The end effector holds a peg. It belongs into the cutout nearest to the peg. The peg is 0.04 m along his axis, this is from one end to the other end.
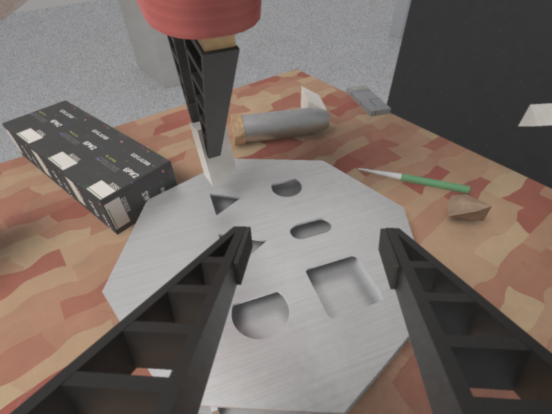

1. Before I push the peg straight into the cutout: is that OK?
No. Tilt the peg's back end 5° right and 15° closer to the camera, pivoting on its bottom. Turn it 6° clockwise, as seen from its back end. Then slide it straight in.
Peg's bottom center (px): [218, 177]
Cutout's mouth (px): [222, 202]
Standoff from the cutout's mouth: 24 mm
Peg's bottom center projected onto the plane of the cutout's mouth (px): [222, 202]
